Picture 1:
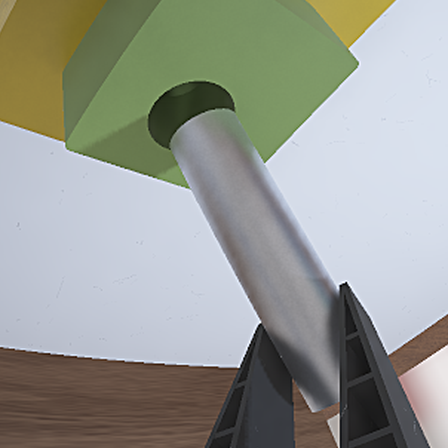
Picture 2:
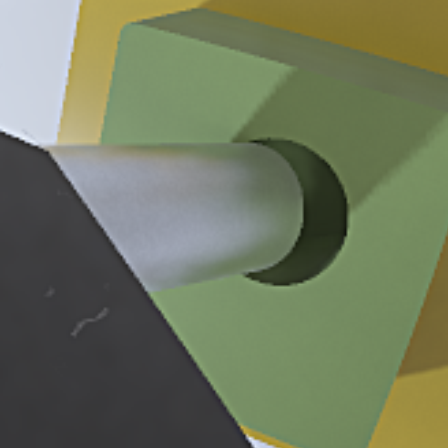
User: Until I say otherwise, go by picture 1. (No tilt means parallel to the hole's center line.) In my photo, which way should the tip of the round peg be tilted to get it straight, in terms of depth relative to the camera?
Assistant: Away from the camera

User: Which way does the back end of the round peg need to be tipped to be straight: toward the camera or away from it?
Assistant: The back end needs to be tipped toward the camera.

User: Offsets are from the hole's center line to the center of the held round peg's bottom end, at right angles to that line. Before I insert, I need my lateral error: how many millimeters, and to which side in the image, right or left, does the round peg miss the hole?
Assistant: 2.1 mm, right

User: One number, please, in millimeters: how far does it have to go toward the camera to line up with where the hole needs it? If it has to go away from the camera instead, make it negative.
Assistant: +4.4 mm

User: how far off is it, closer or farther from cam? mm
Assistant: farther, 4.4 mm

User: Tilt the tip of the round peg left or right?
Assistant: Right
